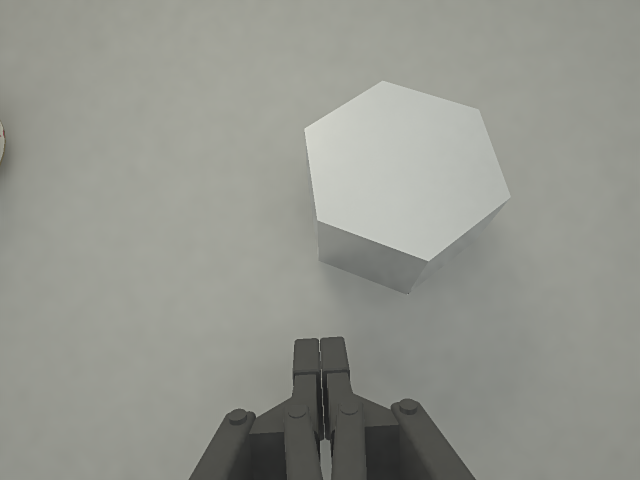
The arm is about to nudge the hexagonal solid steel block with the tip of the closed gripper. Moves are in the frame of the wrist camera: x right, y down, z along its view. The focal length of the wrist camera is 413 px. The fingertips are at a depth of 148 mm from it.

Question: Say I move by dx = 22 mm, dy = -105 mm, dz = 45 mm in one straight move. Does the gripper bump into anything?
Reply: Yes

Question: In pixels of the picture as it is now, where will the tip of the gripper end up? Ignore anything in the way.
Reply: (368, 116)

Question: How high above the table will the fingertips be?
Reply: 13 mm

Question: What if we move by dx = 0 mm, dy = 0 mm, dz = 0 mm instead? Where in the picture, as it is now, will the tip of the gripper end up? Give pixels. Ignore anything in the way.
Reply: (320, 370)
